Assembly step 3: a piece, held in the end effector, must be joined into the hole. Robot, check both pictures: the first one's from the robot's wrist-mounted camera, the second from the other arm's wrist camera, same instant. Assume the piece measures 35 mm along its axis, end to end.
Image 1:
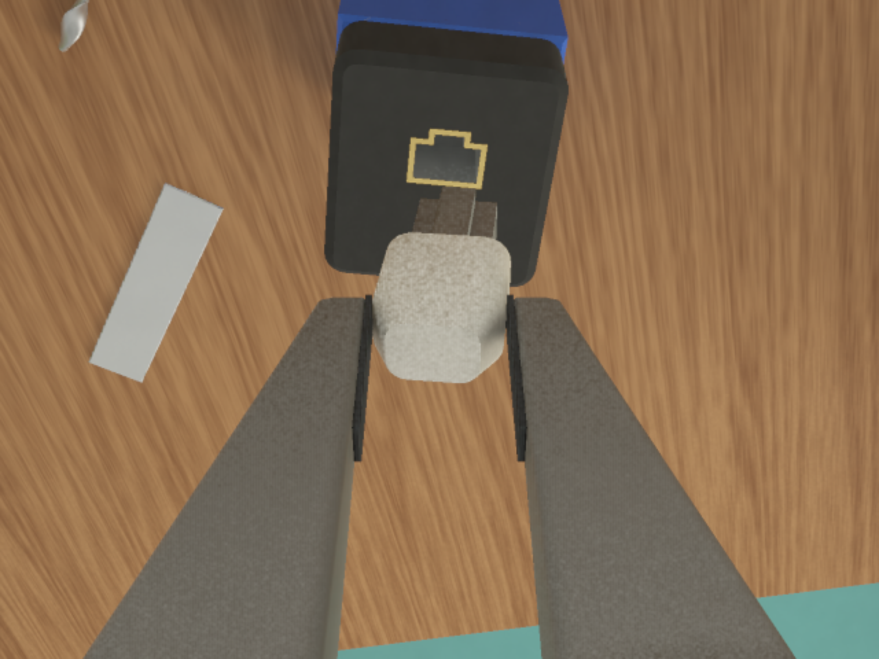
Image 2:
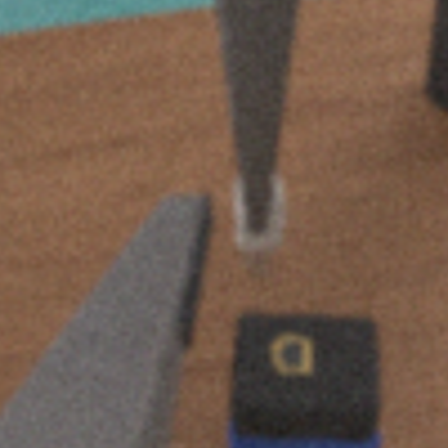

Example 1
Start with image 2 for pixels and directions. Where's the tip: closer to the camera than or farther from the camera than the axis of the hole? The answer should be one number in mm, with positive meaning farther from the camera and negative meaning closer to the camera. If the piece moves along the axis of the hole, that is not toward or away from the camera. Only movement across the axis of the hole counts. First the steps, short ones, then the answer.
Image 2: tip at (259, 262), hole at (294, 355)
Image 1: tip at (458, 218), hole at (446, 163)
Let g be the gap along the axis, d the offset away from image 2's camera, and s the offset to the right in image 2
s ≈ -11.3 mm
In image 2 it looks 26.7 mm out along the axis: 0.67 g + 0.75 d + 0.02 s = 26.7
In image 1 it looks 1.8 mm across the axis (right is positive): 1.0 d - 0.1 s = 1.8
Solving: g = 39.4 mm, d = 0.7 mm
=> +0.7

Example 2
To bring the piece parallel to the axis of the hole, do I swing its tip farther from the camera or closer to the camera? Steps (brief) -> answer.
If it were straight, the piece would be seen about 47° from end-on
It's seen about 41° from end-on
Its back end leans 47 - 41 = 6° closer to the camera, so its tip points farther from the camera
=> closer

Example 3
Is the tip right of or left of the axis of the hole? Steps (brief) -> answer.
Tip at (259, 262), hole at (294, 355)
Gap along the axis ≈ 39.6 mm
Pushed straight in, it lands at (258, 353)
Its miss has a component of 35.4 px left
Scale that way ≈ 3.12 px/mm
Offset = 35.4 / 3.12 = 11.3 mm
=> left
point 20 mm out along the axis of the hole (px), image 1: (446, 217)
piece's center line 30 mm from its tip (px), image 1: (436, 332)
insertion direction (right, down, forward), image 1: [0.00, -0.59, 0.81]
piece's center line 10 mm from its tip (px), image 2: (259, 240)
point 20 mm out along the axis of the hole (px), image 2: (295, 312)
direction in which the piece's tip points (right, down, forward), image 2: [-0.07, 0.68, 0.73]
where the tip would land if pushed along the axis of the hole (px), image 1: (456, 108)

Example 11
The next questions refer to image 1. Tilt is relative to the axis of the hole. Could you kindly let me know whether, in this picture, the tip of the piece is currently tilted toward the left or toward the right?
The tip is tilted toward the right.

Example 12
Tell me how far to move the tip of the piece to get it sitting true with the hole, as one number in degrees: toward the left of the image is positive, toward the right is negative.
6°

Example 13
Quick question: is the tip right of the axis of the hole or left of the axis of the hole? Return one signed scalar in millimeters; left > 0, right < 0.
-1.9

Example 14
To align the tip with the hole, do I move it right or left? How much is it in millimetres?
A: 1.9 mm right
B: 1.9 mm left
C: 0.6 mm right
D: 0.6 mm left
B
